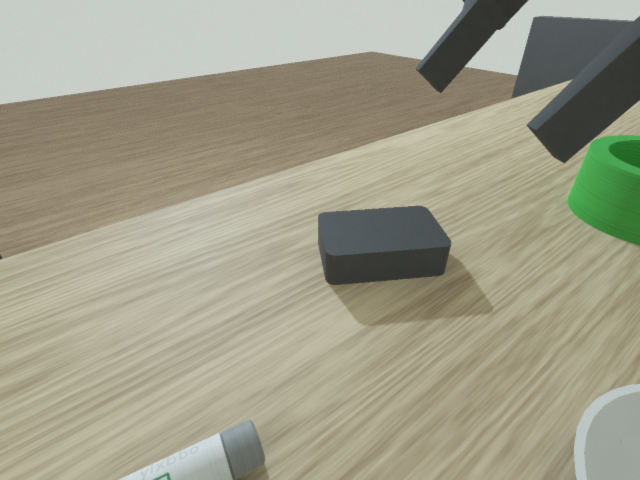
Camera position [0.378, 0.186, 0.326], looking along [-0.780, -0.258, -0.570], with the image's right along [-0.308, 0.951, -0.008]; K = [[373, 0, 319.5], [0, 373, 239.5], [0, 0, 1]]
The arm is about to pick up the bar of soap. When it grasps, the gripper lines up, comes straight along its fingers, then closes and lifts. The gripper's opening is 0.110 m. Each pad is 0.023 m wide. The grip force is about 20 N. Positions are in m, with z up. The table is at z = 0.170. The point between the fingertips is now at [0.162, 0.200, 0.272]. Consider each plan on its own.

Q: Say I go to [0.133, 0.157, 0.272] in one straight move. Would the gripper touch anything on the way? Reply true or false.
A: false

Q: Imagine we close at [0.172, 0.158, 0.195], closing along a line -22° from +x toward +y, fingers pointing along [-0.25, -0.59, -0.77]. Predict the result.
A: It slips out of the fingers as they lift.

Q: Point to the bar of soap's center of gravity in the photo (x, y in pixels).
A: [379, 242]

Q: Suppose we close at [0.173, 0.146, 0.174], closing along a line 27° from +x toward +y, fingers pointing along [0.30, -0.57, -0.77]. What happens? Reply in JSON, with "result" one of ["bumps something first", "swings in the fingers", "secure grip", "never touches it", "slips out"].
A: {"result": "bumps something first"}

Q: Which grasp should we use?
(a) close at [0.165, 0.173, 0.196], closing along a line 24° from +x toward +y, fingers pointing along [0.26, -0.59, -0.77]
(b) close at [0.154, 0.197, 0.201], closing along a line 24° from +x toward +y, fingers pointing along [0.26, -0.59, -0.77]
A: (a)

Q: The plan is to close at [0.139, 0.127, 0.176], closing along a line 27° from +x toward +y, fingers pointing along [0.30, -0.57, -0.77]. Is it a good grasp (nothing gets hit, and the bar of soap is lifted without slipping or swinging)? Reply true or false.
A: false

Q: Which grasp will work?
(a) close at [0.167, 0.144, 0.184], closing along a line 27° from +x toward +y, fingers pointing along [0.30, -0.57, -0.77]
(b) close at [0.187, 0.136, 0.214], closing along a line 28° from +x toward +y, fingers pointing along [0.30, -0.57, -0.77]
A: (a)
